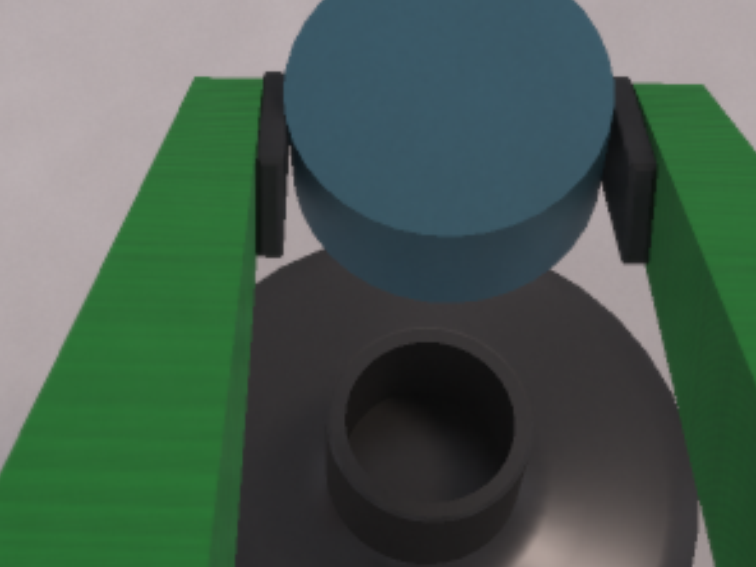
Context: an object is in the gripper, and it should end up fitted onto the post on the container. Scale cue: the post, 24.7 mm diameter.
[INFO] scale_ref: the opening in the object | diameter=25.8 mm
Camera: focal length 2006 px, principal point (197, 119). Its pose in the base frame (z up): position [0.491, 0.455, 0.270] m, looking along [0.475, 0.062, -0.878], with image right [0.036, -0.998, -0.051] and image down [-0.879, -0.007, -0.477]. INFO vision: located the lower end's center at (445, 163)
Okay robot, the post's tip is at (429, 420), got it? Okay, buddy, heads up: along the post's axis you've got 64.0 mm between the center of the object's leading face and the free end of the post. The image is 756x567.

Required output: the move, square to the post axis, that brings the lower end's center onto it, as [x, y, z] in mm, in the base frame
[-1.8, -1.7, 0.0]

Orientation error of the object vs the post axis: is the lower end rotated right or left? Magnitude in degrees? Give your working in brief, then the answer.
Lower end at (445, 163)
10 mm back along its center line: (446, 111)
If it were straight, that would be at (452, 111)
The difference has a component of 5.4 px left
At about 11.46 px/mm, that's 5.4 / 11.46 = 0.5 mm
Its upper end leans asin(0.5 / 10) = 3° that way, so its lower end points right
Answer: 3 deg right

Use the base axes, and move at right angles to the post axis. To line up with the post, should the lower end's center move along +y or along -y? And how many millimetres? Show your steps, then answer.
Move right ≈ 2.0 mm, along [-0.14, -0.99, 0.00]
Move farther from the camera ≈ -1.5 mm, along [0.99, -0.14, 0.00]
y: 2.0 × -0.99 + -1.5 × -0.14 = -1.8 mm
Answer: 1.8 mm -y

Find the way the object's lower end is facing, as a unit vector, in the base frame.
[0.00, -0.05, -1.00]

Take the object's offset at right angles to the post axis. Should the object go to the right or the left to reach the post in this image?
The right

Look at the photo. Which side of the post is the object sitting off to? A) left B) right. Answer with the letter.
A

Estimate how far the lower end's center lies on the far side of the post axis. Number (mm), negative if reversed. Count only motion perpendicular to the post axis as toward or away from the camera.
1.5

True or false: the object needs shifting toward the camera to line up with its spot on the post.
True

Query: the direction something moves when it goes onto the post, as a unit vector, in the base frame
[0.00, 0.00, -1.00]
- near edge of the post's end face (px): (416, 515)
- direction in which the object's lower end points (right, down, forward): [0.10, 0.48, 0.87]
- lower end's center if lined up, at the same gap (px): (465, 180)
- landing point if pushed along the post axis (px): (415, 406)
